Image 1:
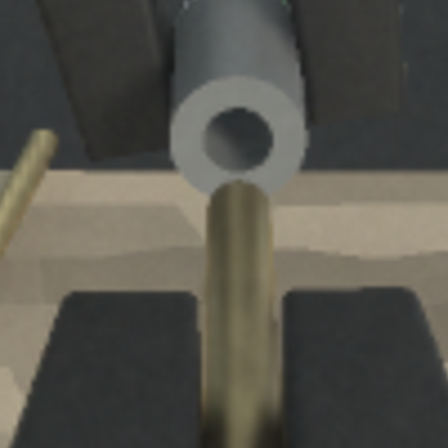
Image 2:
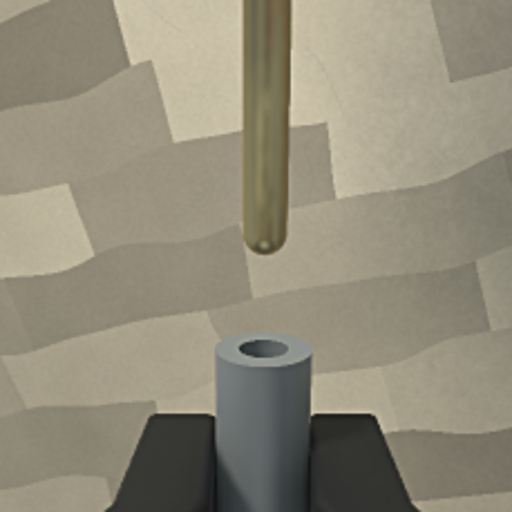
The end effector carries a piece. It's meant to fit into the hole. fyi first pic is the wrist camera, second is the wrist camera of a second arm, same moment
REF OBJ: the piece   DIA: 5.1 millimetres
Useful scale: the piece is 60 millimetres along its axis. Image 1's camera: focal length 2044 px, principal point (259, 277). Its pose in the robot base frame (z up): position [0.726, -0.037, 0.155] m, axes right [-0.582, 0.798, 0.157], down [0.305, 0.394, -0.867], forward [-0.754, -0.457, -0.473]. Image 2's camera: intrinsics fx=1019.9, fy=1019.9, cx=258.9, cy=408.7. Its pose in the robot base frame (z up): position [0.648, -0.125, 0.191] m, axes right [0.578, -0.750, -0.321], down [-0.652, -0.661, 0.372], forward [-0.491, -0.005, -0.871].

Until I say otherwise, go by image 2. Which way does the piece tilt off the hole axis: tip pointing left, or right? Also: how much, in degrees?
0°
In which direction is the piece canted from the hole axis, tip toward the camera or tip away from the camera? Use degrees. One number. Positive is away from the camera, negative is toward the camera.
0
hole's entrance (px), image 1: (238, 140)
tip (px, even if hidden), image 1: (238, 198)
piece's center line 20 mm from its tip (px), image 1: (240, 320)
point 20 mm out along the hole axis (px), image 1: (239, 247)
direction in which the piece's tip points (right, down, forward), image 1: [-0.01, -0.46, 0.89]
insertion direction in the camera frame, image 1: [-0.01, -0.46, 0.89]
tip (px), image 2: (264, 254)
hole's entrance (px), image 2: (263, 348)
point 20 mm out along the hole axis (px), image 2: (265, 178)
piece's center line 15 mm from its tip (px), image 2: (266, 118)
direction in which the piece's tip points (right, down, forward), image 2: [-0.01, 0.91, 0.41]
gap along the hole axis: 11.4 mm
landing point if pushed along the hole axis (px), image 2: (263, 348)
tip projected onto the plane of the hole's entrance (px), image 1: (238, 140)
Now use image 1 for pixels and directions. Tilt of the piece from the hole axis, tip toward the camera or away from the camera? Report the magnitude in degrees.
0°
